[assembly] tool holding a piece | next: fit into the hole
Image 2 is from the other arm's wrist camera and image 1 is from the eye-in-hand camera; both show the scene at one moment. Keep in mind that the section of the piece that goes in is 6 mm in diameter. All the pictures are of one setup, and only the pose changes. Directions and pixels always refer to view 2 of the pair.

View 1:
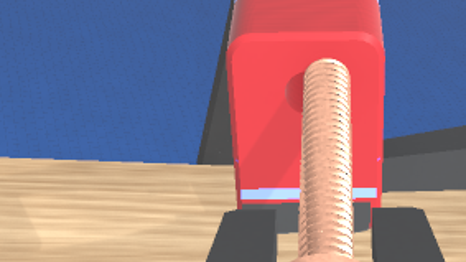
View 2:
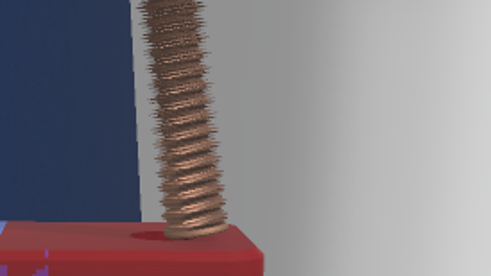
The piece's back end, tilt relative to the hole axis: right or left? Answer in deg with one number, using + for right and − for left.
-8

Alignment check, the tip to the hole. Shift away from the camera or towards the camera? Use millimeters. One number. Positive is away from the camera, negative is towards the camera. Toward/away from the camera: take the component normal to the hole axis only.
2.1

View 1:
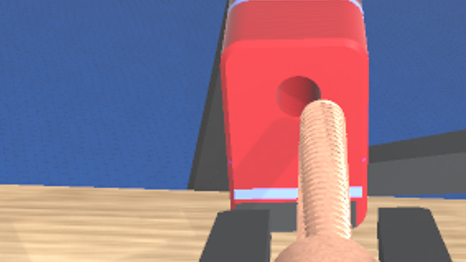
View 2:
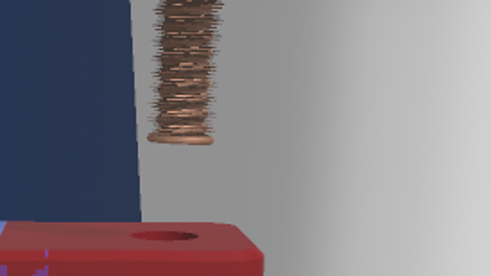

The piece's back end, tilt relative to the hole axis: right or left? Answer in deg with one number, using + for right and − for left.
2

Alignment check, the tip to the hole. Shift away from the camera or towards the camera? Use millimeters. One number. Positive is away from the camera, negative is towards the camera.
3.1

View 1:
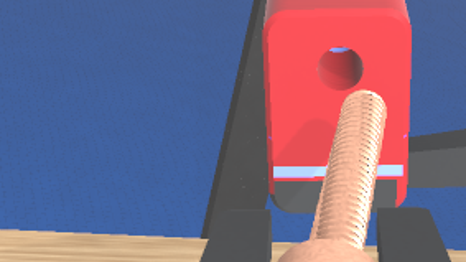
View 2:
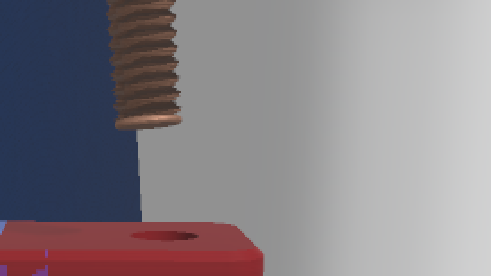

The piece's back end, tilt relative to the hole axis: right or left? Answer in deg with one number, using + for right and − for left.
-5

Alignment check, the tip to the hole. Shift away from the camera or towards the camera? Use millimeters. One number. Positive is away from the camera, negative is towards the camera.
3.0

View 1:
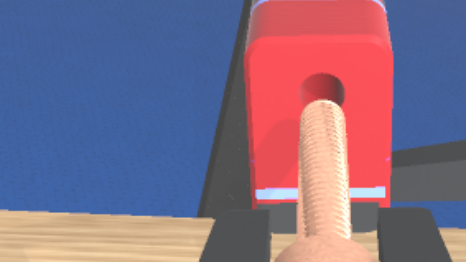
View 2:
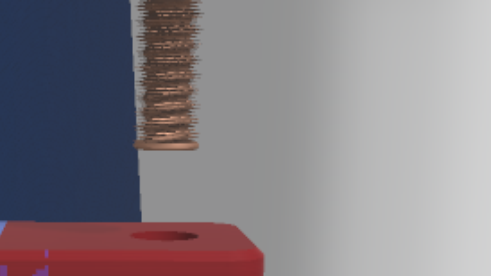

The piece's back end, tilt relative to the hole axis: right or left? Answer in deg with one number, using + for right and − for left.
0

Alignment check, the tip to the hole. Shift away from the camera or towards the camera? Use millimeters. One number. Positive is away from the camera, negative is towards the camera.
0.0
